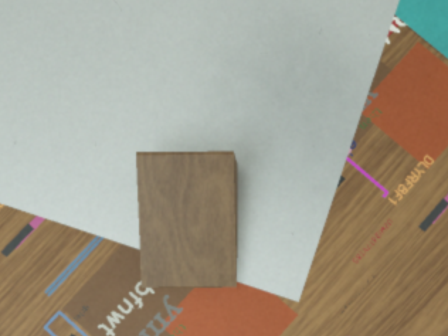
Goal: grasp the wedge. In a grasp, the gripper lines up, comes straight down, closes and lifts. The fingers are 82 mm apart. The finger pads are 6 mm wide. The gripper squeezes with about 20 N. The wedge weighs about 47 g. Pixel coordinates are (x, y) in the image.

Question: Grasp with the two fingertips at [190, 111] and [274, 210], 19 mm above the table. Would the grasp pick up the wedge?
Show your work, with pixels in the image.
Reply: Way in: clear.
The fingers overlap it by 10 mm from their tips.
They meet a corner or a slope.
That's too steep for friction to hold.
Answer: No
